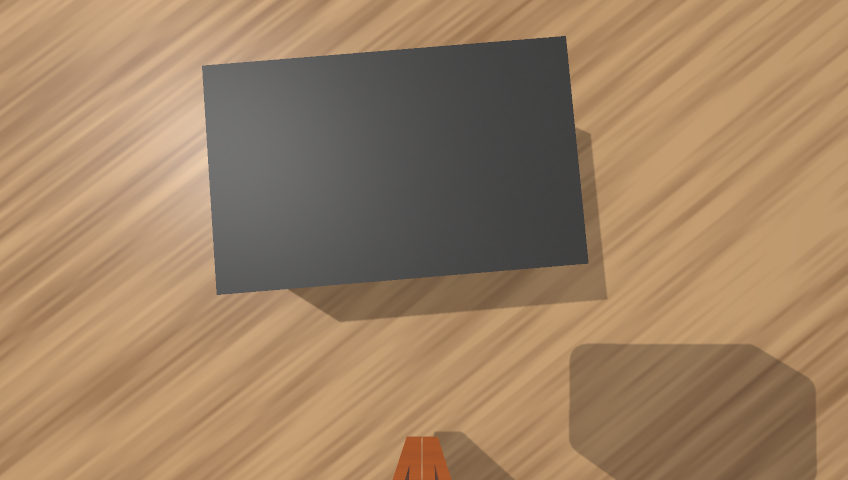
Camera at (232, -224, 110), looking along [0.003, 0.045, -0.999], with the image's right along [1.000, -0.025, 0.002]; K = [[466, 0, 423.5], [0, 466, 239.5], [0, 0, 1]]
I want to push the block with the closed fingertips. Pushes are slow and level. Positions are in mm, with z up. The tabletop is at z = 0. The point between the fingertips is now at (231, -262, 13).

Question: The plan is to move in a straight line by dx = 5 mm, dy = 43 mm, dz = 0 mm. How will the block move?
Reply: It slides, and turns counterclockwise by about 10° (seen from above).

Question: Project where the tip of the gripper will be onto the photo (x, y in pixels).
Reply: (441, 235)

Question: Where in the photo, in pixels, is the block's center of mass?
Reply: (398, 181)
